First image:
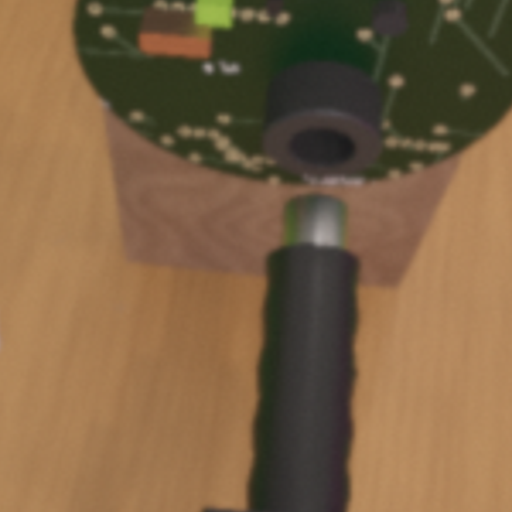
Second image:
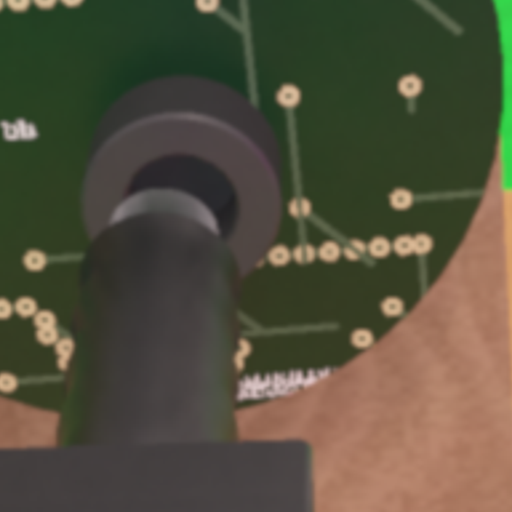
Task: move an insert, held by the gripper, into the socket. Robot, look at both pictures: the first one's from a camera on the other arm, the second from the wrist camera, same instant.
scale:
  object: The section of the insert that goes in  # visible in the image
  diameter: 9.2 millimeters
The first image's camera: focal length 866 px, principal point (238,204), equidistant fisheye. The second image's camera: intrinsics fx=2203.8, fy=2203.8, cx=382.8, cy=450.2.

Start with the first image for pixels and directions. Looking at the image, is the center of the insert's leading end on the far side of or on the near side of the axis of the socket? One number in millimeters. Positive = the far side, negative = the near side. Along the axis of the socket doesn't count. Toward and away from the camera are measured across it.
-2.9
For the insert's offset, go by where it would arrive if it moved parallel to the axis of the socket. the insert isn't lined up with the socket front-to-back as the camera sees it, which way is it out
forward, toward the camera
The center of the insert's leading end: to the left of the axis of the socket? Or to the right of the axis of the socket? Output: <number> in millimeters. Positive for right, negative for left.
-0.3
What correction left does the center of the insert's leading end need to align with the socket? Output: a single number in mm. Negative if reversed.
-0.3
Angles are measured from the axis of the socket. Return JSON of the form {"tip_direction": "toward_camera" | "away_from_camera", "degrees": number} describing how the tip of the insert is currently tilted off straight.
{"tip_direction": "toward_camera", "degrees": 3.1}
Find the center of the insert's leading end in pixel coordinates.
(316,208)
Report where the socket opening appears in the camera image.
(321,148)
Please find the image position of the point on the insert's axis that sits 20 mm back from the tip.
(308,348)
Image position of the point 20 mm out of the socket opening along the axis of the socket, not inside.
(315,271)
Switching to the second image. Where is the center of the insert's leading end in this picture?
(163,236)
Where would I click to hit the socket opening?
(181,208)
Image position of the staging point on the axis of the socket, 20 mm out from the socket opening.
(170,310)
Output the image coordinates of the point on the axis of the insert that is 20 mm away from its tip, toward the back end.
(154,361)
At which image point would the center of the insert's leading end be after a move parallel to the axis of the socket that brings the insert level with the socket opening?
(170,179)
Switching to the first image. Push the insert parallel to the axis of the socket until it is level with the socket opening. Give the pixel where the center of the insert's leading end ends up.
(319,136)
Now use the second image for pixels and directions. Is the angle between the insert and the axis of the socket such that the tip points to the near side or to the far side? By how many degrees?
3.0° to the near side
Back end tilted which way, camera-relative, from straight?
Away from the camera.
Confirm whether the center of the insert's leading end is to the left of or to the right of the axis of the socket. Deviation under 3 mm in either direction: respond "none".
none
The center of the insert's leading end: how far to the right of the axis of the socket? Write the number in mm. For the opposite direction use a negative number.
-1.2
